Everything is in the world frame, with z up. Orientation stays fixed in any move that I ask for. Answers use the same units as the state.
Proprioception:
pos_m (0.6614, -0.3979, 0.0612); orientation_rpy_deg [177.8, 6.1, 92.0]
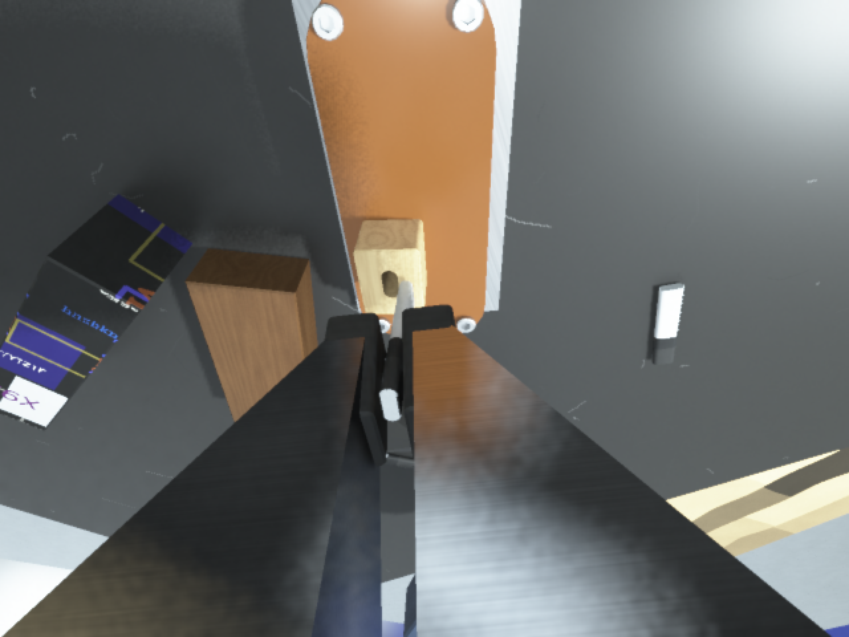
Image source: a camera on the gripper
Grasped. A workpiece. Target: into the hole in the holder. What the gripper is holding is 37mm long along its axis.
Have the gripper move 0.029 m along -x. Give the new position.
(0.6324, -0.3979, 0.0612)
